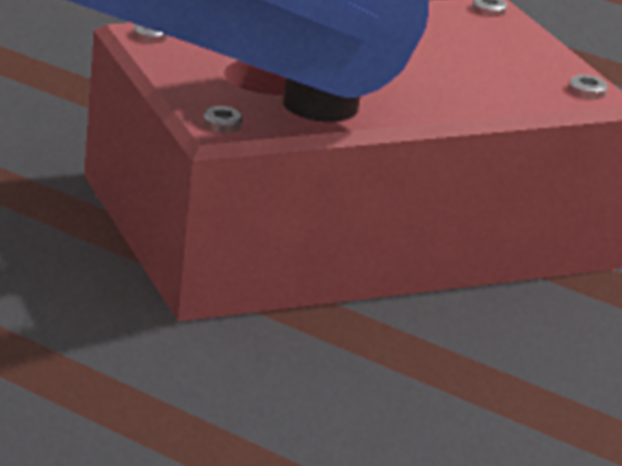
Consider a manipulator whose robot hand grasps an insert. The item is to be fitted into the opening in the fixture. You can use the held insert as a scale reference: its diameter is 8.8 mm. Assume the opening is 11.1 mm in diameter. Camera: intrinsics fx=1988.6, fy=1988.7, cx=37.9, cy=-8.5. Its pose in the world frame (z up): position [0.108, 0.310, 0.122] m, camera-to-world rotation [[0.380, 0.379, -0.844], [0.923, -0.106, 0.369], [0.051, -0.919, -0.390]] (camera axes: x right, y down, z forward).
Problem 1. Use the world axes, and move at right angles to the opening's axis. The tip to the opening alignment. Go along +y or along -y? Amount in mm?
-y, 1.2 mm

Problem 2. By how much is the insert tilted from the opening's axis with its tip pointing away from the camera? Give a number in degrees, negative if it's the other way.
0

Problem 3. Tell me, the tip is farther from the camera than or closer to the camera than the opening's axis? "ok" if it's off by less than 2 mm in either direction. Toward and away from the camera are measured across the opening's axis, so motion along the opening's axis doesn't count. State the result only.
Closer

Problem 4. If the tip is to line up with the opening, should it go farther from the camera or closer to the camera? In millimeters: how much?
Farther, 7.6 mm

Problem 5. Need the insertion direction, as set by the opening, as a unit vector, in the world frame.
[0.00, 0.00, -1.00]

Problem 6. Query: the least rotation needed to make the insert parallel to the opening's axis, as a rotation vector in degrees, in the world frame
[0, 0, 0]

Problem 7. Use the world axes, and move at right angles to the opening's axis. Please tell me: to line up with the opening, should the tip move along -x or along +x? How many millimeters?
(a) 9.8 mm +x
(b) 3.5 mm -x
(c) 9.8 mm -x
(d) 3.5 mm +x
c

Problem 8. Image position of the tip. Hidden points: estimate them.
(320, 104)

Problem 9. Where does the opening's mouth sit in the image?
(270, 72)

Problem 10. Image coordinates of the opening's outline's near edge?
(267, 91)

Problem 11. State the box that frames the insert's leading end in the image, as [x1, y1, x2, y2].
[282, 88, 358, 122]

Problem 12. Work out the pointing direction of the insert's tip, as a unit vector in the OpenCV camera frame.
[-0.05, 0.92, 0.39]

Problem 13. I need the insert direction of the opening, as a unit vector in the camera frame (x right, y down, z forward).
[-0.05, 0.92, 0.39]

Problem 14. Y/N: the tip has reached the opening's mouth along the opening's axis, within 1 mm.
Yes
